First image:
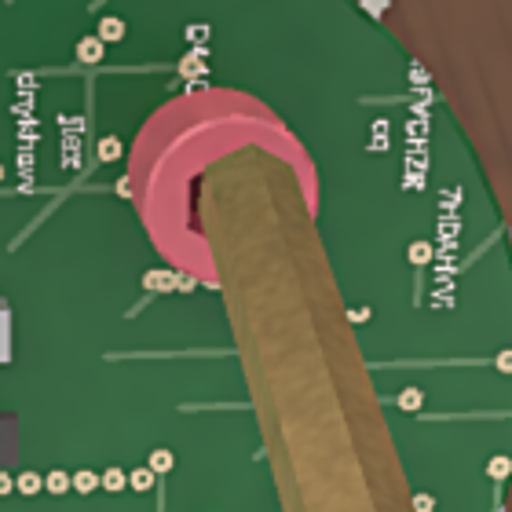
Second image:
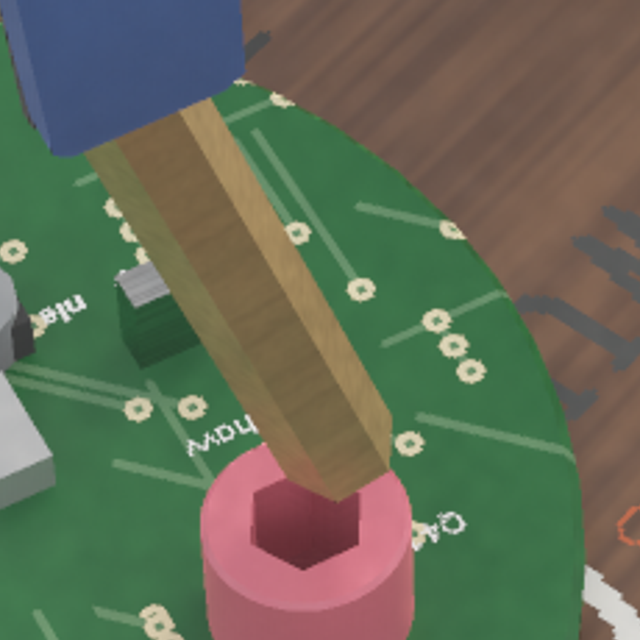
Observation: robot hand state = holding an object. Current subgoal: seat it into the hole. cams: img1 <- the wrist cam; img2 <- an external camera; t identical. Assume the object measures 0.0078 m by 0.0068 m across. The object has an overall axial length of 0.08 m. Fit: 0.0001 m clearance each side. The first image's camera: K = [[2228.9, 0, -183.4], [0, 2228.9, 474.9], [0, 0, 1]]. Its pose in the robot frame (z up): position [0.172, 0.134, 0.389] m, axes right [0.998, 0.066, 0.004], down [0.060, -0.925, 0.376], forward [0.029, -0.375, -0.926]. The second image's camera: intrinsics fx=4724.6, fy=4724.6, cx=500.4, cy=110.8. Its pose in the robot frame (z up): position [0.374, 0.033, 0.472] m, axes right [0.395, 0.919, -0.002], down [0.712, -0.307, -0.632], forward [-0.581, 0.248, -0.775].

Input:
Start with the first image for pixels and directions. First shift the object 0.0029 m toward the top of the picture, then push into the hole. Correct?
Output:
Not yet. That move goes the wrong way. Tilt the object's tail end 16 degrees toward the top of the picture, pivoting on its tip. Roll it 2 degrees anticlockwise, as seen from its tail end. Move the object 0.0029 m toward the bottom of the picture. Then push it straight in.
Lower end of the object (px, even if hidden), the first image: (244, 184)
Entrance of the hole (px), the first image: (232, 202)
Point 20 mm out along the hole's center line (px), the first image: (281, 276)
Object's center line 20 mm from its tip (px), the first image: (291, 330)
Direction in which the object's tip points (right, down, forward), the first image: [-0.01, -0.61, 0.79]
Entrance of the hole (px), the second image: (305, 518)
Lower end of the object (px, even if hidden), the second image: (342, 451)
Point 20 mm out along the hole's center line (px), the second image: (294, 336)
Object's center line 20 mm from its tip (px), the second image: (254, 304)
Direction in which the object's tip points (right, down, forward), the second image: [0.24, 0.51, 0.83]
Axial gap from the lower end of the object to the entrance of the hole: 0.0054 m
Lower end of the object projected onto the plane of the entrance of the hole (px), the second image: (344, 499)
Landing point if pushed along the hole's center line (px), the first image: (232, 166)
